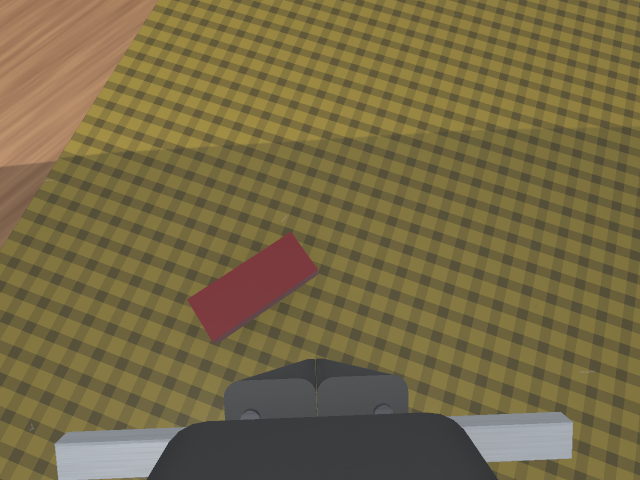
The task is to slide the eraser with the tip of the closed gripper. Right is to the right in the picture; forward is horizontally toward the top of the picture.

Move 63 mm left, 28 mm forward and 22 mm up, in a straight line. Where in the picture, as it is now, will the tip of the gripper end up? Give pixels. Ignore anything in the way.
(141, 285)

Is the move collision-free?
Yes.

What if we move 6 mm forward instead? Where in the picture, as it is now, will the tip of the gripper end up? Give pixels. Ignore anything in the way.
(315, 348)
